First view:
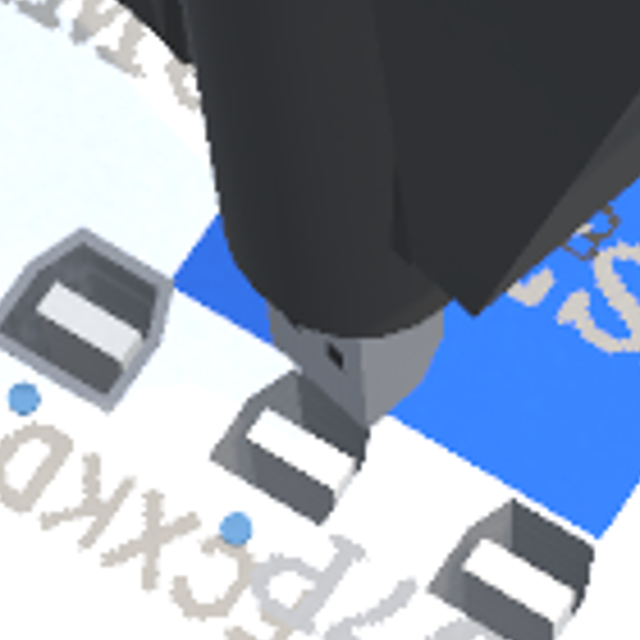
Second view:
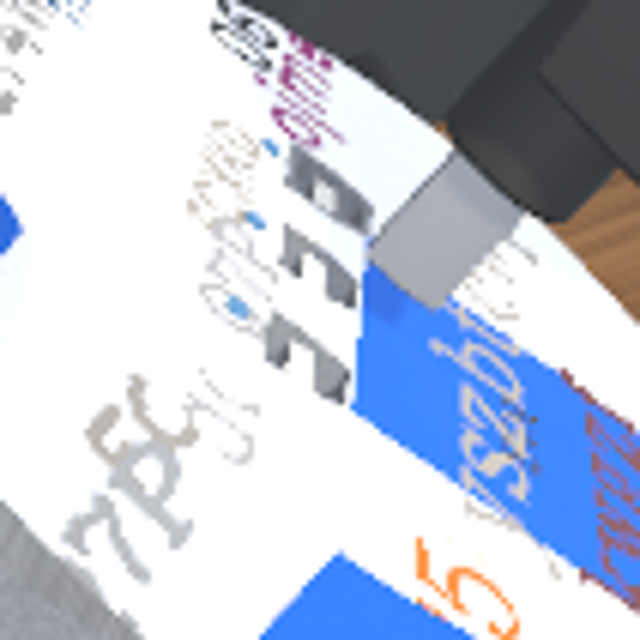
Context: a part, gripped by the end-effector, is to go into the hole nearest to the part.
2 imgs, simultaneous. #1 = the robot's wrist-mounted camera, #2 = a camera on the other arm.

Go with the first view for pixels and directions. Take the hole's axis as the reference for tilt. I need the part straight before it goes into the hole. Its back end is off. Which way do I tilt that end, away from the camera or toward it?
Toward the camera.

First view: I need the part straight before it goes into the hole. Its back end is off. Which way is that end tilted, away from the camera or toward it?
Away from the camera.

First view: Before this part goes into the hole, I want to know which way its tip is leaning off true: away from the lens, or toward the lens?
Toward the lens

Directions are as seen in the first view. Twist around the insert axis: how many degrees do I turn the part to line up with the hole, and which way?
12°, counterclockwise

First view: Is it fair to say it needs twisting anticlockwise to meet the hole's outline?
Yes

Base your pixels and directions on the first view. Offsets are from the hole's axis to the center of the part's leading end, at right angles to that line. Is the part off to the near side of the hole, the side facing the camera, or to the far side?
far

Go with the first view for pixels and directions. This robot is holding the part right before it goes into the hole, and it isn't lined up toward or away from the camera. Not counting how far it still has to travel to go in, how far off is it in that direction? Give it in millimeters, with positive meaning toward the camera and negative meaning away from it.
-2.7 mm

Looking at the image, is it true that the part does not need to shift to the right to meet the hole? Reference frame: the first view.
Yes
